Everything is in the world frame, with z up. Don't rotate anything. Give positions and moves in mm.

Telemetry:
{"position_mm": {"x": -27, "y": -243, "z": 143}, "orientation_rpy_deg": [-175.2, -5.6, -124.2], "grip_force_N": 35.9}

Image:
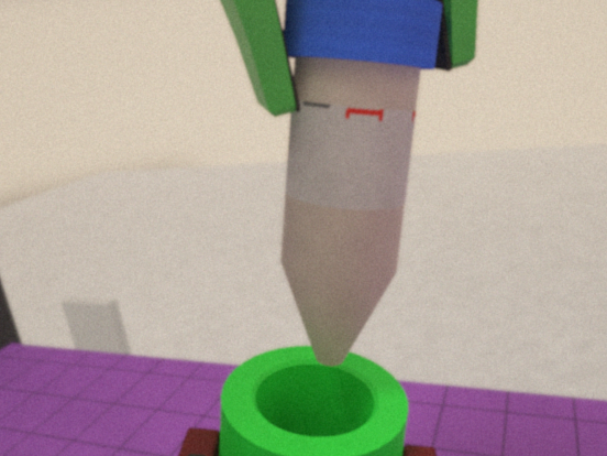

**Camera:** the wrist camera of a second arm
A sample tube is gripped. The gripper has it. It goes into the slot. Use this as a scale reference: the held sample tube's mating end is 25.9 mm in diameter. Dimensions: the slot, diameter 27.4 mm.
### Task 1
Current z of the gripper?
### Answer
143
